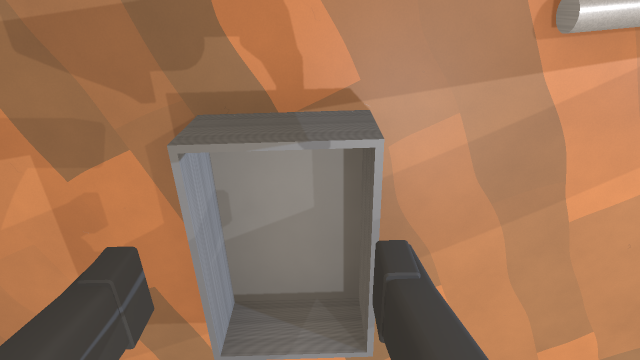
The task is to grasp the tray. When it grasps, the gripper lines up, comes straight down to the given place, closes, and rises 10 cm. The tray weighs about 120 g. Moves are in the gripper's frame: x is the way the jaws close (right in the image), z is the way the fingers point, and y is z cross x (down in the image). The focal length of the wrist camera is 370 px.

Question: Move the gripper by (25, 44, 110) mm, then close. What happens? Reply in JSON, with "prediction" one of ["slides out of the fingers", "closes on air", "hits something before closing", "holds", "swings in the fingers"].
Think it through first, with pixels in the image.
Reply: Open fingertips: (278, 211) and (386, 209)
Their height above the table: 16 mm
Way in: clear.
The fingers overlap it by 34 mm from their tips.
Width at the pads: 4 mm
Once gripped, the pads press on it head-on.
Weight: about 120 g
Center of mass: (289, 234), 50 mm horizontally from the middle of where it's gripped
The pads can hold that.
Answer: {"prediction": "holds"}

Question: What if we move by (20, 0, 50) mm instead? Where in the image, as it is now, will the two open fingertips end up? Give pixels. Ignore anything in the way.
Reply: (245, 195) and (404, 191)

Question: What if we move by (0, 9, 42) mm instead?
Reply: (195, 225) and (357, 221)

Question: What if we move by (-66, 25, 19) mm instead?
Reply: (1, 300) and (180, 295)

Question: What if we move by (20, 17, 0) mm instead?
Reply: (225, 321) and (437, 316)

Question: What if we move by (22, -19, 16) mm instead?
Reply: (227, 191) and (441, 186)

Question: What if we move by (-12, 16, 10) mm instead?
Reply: (132, 296) and (329, 292)

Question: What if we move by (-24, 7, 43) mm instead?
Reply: (136, 220) and (298, 216)
